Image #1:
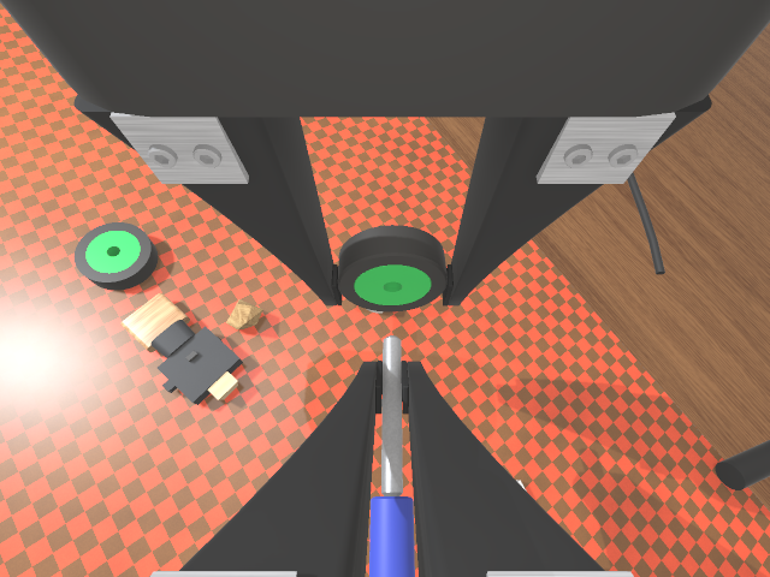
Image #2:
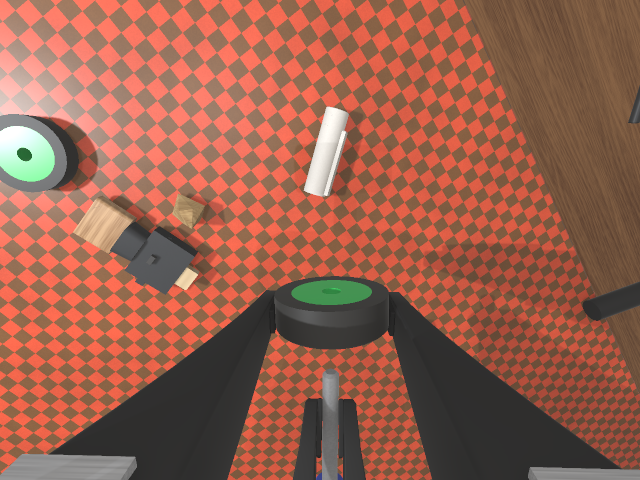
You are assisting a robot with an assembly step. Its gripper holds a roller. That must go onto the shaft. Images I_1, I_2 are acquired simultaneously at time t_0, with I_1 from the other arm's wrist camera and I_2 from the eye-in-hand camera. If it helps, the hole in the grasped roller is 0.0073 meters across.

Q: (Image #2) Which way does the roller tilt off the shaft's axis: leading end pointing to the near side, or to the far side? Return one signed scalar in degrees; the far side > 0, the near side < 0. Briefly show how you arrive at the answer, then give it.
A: If it were straight, the roller would be seen about 66° from end-on
It's seen about 67° from end-on
Its back end leans 67 - 66 = 1° to the far side, so its leading end points to the near side
Final answer: -1
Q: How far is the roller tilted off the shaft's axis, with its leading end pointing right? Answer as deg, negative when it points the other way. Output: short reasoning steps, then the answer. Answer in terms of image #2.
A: Leading end at (332, 323)
10 mm back along its center line: (331, 298)
If it were straight, that would be at (332, 298)
The difference has a component of 0.9 px left
At about 2.74 px/mm, that's 0.9 / 2.74 = 0.3 mm
Its back end leans asin(0.3 / 10) = 2° that way, so its leading end points right
Final answer: 2
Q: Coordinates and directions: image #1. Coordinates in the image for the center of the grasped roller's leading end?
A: (392, 287)
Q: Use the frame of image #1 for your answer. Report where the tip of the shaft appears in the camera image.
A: (392, 337)
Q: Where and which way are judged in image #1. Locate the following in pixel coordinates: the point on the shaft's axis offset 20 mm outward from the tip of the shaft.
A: (392, 289)
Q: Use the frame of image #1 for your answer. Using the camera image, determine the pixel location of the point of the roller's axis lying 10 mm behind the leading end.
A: (391, 265)
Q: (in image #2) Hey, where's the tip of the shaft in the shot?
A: (330, 371)
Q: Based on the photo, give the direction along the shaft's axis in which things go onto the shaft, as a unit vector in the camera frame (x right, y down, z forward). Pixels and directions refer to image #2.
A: [-0.01, 0.98, 0.19]
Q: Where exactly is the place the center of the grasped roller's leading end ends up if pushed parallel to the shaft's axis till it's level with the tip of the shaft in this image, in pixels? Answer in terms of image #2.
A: (331, 373)
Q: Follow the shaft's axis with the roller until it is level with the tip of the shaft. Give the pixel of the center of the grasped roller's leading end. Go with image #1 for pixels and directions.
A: (392, 336)
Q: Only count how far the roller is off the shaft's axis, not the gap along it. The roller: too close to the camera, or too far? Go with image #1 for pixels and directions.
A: Too close
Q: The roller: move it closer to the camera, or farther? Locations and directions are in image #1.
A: Farther
